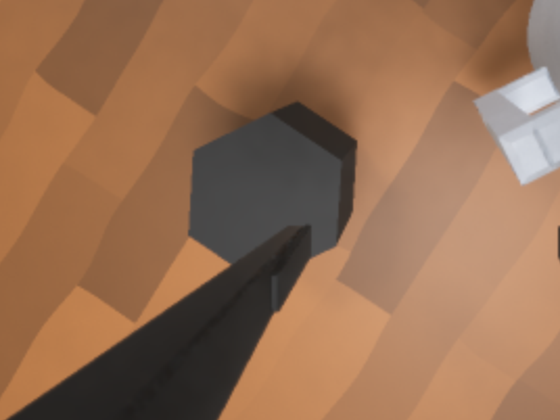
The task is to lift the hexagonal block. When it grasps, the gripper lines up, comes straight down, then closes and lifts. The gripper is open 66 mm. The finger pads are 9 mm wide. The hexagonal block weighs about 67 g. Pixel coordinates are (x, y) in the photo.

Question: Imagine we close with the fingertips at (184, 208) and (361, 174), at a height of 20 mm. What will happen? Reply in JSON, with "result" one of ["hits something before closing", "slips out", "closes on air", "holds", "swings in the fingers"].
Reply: {"result": "holds"}
